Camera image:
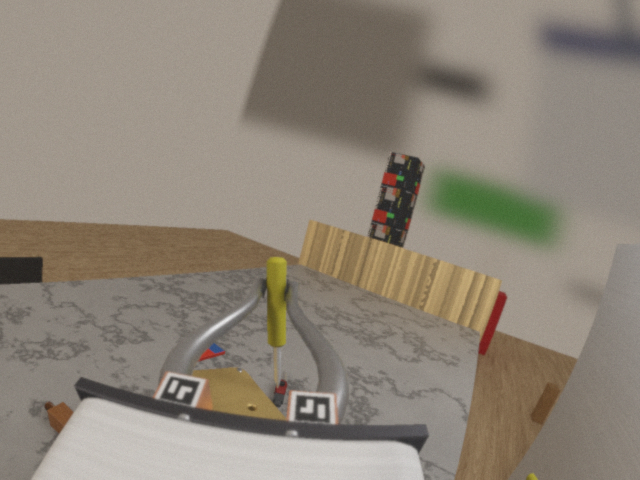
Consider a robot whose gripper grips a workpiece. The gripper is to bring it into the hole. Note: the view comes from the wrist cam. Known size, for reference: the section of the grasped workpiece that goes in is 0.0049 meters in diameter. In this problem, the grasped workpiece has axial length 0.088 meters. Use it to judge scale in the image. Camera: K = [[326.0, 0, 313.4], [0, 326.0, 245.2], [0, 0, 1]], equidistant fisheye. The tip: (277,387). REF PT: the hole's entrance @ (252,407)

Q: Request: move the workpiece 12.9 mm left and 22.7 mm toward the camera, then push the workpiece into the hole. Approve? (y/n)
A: No. Swing the workpiece's top 13 deg right and 4 deg toward the camera, pivoting on its tip. Then make that move, and slide it straight in.
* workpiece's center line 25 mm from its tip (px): (277,354)
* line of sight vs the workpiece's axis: 60 deg
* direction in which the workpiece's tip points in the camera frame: [-0.02, 1.00, 0.08]
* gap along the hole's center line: 4.5 mm
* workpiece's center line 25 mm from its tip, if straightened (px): (285,356)
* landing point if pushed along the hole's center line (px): (276,392)
